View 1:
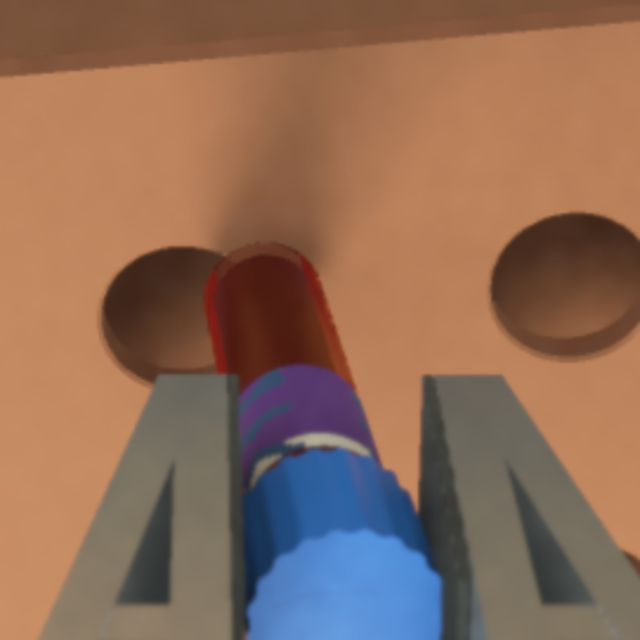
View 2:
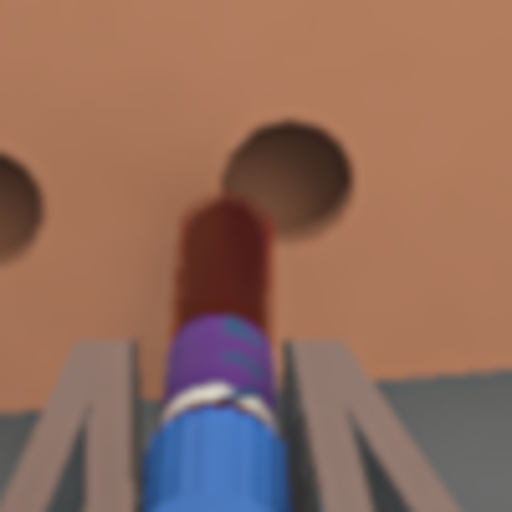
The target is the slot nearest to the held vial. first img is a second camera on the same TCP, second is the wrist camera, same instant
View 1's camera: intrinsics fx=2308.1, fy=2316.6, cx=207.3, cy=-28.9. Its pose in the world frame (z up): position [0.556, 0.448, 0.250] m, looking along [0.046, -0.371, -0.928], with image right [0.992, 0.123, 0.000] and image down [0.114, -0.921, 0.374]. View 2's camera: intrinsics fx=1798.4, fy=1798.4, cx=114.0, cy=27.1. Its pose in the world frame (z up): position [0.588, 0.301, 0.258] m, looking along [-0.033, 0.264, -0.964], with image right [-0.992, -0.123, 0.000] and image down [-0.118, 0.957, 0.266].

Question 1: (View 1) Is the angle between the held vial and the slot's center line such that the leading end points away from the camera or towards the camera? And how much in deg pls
Away, 7°
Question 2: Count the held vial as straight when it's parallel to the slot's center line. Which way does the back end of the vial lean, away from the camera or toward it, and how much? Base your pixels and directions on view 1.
Toward the camera, 7 degrees.
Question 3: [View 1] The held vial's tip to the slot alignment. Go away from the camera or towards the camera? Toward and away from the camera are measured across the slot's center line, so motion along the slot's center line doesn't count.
Away
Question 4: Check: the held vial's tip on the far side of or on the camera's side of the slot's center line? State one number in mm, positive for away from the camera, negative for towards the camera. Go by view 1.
-3.5
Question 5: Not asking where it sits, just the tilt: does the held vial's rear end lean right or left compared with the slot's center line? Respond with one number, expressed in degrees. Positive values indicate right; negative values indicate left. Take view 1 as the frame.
+5
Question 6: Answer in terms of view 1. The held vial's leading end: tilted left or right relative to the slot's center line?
Left
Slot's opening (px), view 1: (182, 320)
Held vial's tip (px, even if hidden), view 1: (262, 294)
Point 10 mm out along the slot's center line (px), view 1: (181, 391)
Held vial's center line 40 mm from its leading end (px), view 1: (331, 560)
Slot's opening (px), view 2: (288, 183)
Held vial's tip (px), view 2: (226, 227)
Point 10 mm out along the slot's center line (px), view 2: (298, 222)
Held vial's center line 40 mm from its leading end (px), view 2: (215, 493)
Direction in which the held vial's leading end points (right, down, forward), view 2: [0.08, -0.39, 0.92]
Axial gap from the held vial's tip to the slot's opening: 2.3 mm
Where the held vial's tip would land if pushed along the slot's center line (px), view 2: (224, 218)
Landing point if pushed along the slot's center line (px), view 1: (261, 278)
